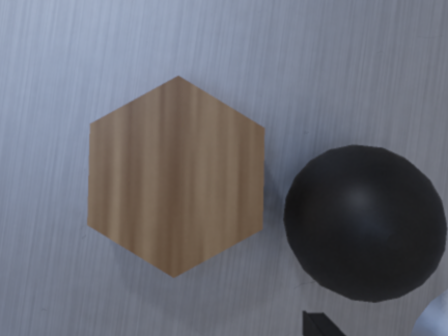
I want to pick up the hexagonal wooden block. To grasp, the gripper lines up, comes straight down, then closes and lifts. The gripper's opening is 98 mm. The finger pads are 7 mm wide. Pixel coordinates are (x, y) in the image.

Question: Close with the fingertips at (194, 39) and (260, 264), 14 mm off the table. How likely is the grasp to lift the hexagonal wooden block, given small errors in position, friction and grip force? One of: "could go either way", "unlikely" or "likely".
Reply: could go either way
